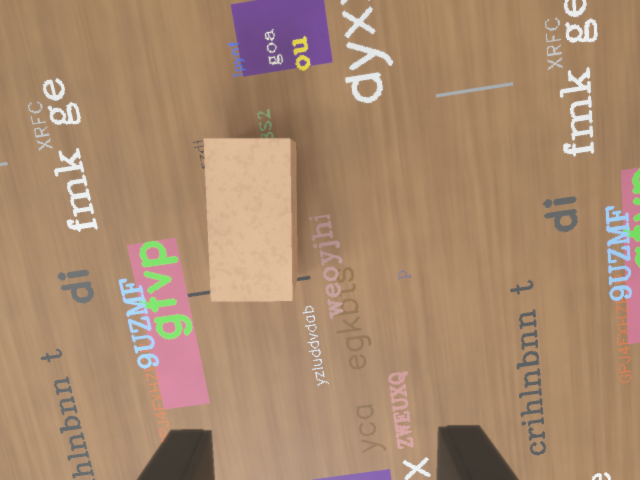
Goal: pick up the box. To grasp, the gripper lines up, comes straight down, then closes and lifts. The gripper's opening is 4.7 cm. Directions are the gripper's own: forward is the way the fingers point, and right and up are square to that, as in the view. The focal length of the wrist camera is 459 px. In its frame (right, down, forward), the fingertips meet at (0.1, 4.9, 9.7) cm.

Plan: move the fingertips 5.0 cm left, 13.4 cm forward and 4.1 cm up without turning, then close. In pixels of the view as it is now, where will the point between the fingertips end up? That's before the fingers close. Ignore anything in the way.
(219, 211)

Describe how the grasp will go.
A finger hits the box on the way in.

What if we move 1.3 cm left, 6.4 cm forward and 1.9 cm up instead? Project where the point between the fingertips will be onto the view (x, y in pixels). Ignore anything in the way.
(285, 294)

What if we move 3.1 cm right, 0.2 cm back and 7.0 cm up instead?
(488, 127)

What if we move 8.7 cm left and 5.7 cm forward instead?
(64, 360)

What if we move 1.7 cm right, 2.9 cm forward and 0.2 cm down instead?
(387, 404)
